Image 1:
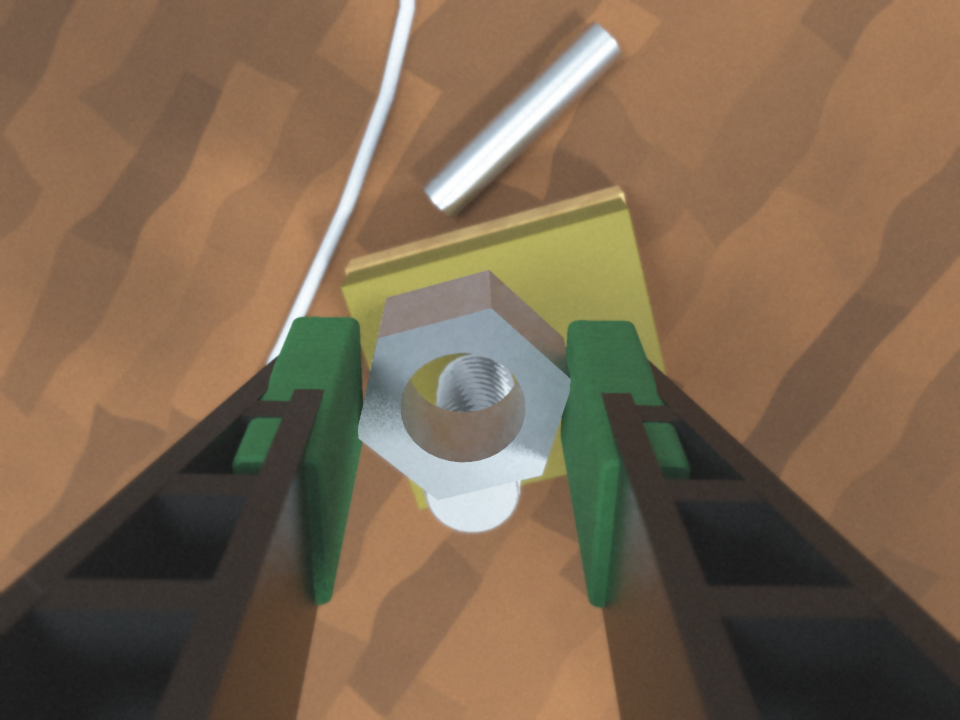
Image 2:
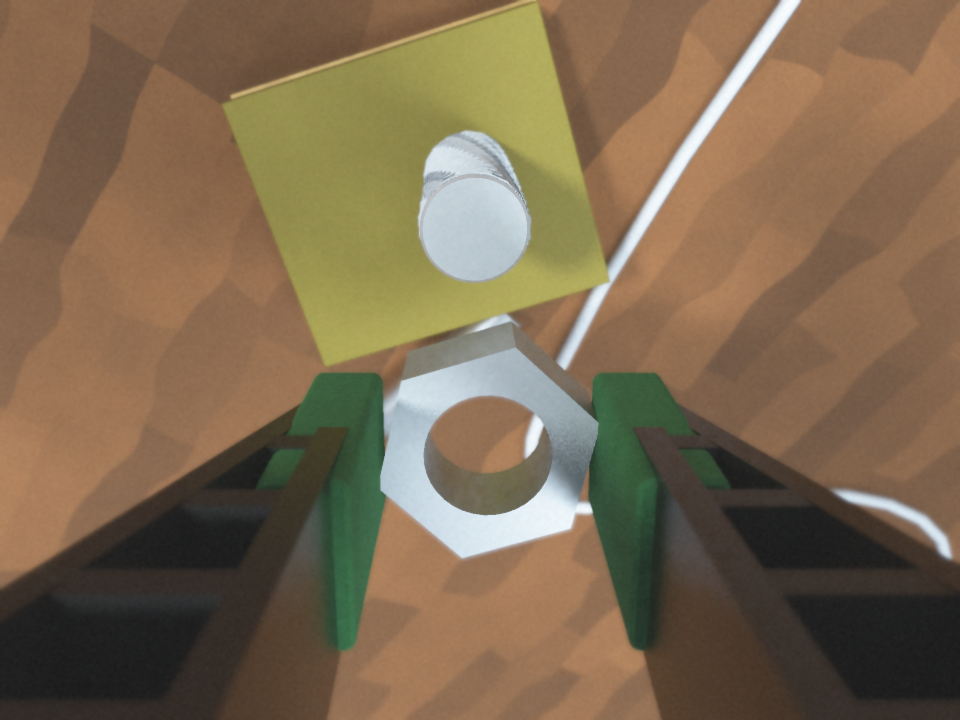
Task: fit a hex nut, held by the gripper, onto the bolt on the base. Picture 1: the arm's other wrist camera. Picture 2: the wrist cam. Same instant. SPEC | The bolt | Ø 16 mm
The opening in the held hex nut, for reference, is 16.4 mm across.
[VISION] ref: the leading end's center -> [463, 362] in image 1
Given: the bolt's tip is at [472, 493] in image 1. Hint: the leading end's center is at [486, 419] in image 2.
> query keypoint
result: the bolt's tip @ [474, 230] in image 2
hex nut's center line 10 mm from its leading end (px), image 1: [463, 396]
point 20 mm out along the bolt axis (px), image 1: [468, 564]
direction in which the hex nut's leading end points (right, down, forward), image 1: [0.00, -0.45, 0.89]
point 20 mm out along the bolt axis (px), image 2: [480, 270]
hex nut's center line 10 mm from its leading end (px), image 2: [487, 446]
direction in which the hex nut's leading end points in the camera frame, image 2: [0.00, -0.29, 0.96]
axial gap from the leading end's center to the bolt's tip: 7 mm
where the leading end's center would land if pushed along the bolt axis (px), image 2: [484, 398]
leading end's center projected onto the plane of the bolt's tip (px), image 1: [465, 345]
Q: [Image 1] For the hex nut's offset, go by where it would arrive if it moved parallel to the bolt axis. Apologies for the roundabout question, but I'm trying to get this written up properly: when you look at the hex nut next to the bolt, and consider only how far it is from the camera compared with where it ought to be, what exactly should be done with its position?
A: Move it farther from the camera
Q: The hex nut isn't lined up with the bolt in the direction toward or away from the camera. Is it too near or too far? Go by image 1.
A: Too near
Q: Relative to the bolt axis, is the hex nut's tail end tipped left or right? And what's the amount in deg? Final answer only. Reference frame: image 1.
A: right, 1.8 deg
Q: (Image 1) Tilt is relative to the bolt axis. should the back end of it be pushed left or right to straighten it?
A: left
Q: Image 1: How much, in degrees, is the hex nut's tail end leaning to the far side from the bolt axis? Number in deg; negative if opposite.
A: 4.9
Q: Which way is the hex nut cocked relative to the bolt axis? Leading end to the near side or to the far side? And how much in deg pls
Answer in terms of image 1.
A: near side, 4.9 deg
